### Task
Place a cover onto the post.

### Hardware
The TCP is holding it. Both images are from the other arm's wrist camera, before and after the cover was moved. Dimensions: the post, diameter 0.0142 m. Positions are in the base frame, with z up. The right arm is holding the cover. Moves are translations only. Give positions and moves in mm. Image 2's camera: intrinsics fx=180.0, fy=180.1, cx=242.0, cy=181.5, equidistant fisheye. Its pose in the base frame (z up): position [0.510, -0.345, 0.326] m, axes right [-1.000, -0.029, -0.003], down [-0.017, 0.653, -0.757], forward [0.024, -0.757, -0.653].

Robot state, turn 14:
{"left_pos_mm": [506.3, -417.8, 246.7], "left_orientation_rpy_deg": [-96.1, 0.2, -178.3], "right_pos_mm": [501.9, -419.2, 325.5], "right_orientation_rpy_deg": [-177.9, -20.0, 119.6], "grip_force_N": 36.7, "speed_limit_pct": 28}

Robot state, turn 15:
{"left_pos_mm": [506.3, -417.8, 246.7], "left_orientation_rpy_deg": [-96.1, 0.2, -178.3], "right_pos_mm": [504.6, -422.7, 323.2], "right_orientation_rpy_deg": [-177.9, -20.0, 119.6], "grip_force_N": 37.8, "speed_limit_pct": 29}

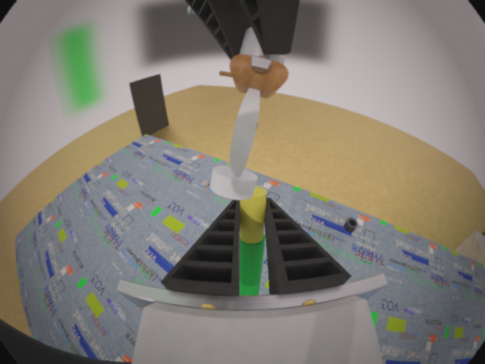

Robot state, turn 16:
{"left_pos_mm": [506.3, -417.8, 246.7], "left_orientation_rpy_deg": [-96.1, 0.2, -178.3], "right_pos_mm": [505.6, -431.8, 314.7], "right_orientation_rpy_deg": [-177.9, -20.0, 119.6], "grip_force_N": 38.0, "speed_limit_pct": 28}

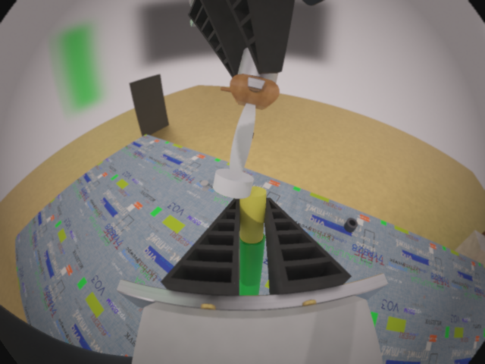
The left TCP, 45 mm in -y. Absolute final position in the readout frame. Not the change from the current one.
[506.3, -462.8, 246.7]
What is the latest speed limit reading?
28%
